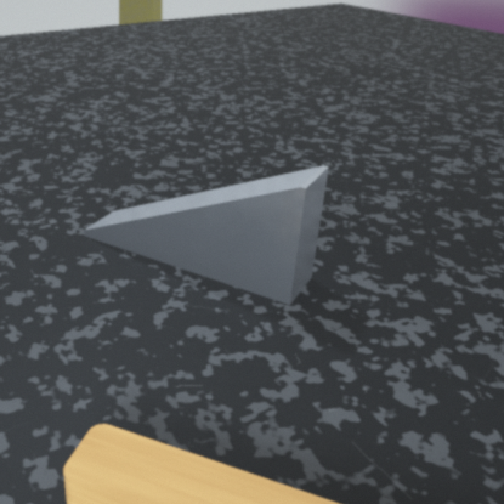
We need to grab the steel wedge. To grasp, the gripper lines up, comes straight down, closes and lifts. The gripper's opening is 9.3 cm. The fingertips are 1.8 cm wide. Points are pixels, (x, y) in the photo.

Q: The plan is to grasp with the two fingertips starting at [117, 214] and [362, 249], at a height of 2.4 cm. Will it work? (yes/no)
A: no
